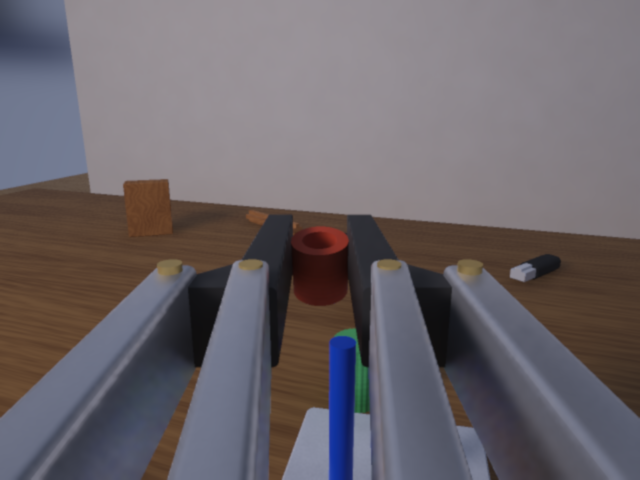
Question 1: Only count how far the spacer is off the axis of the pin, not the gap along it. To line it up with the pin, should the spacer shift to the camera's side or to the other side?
the camera's side
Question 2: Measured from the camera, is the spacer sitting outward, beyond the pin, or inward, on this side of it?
Outward
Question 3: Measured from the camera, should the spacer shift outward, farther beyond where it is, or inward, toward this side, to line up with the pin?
Inward
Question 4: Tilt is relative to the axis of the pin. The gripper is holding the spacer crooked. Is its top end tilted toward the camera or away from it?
toward
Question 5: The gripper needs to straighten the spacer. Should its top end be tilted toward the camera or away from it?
away
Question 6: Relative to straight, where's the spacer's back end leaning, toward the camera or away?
It's leaning toward the camera.
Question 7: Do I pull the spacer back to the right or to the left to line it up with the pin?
right
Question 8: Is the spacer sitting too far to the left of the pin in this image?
Yes
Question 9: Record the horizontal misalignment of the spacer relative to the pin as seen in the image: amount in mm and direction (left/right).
7 mm left
